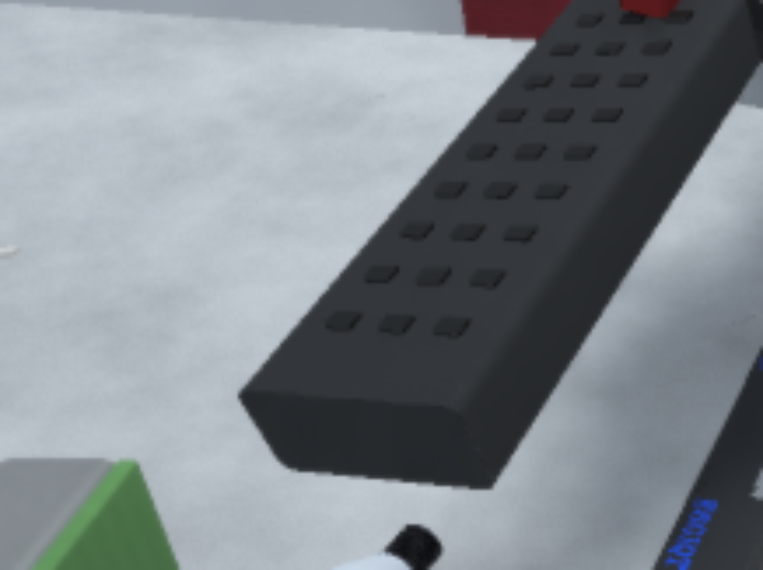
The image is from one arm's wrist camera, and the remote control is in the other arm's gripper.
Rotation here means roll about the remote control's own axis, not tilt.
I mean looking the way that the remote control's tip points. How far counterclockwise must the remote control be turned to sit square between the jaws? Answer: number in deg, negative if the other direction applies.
14.1
